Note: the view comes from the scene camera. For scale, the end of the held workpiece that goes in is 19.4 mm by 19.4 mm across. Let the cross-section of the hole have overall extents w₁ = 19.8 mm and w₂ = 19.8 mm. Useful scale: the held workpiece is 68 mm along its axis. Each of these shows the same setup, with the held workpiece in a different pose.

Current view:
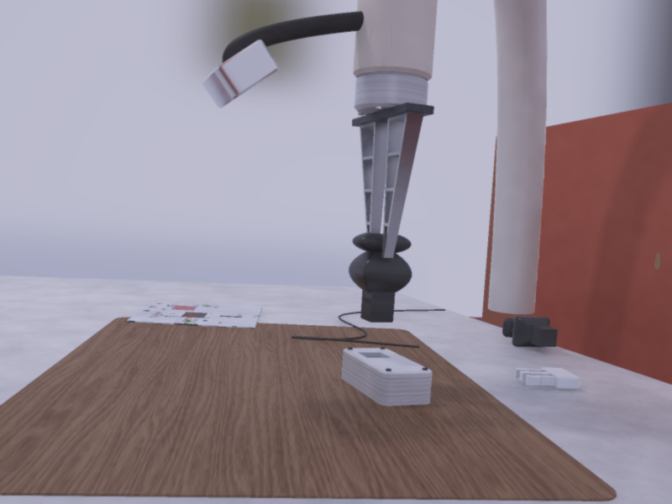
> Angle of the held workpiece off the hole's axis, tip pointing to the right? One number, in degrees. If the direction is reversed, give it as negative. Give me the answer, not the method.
0

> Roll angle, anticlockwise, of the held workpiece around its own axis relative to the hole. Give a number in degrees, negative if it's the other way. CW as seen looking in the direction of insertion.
0

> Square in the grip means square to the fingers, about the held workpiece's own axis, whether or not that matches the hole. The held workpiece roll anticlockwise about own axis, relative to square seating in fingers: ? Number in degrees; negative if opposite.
0
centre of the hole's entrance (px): (374, 355)
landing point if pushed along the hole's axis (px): (374, 355)
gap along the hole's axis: 27 mm

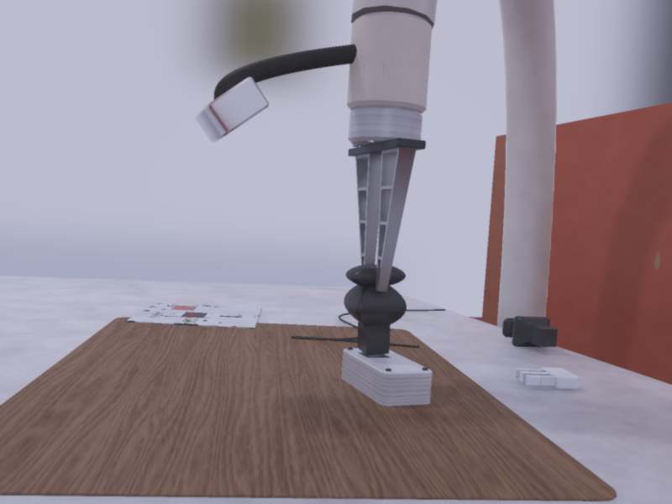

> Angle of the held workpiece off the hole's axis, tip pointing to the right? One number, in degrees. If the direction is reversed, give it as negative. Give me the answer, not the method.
2

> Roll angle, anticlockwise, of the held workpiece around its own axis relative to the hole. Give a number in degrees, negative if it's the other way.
-2

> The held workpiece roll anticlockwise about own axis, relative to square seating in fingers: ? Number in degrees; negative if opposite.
0
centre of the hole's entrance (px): (374, 355)
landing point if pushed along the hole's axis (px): (372, 354)
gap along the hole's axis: 3 mm

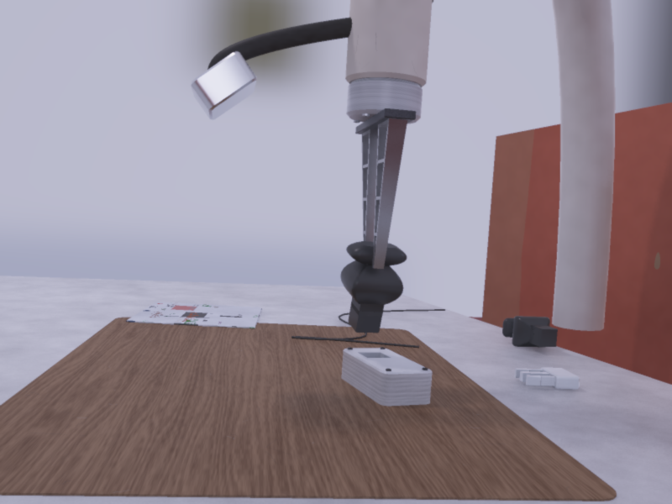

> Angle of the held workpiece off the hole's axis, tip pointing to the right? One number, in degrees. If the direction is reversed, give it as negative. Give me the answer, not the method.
-6

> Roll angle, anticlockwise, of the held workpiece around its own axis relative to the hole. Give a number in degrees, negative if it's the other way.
-3

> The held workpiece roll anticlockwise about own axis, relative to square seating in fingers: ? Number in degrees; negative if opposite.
9
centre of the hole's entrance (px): (374, 355)
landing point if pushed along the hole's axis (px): (361, 355)
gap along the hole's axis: 21 mm

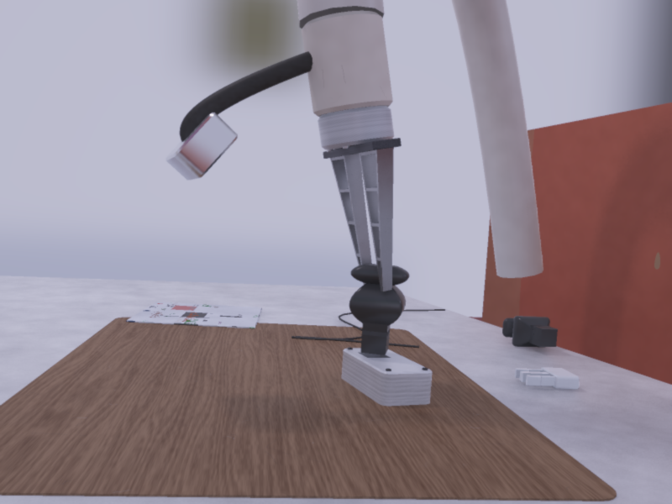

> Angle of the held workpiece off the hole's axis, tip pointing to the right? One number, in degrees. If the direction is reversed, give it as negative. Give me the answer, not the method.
0

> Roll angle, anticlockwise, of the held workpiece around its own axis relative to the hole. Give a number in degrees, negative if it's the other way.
-32

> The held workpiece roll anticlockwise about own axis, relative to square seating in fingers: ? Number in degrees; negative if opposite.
-32
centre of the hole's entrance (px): (374, 355)
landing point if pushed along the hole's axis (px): (374, 355)
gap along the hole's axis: 3 mm
